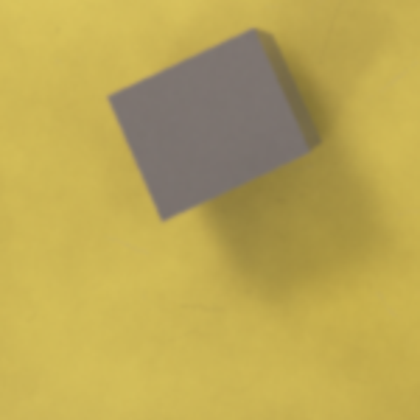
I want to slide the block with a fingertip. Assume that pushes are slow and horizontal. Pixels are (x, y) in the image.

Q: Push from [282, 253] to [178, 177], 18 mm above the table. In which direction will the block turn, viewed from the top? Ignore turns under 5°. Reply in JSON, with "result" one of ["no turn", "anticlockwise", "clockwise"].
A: {"result": "clockwise"}
